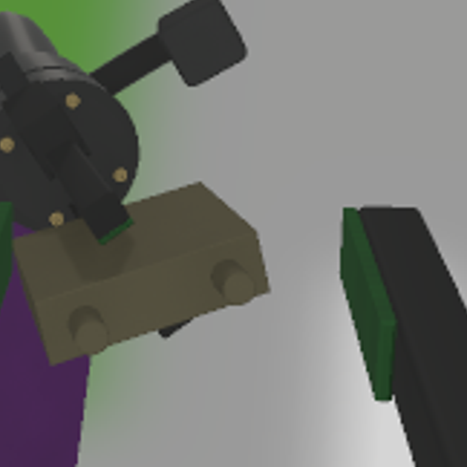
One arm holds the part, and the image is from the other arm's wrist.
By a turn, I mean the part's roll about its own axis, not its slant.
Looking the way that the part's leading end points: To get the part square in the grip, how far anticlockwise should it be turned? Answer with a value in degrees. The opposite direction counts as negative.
-18.5
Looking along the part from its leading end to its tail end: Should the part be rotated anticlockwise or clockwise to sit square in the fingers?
anticlockwise
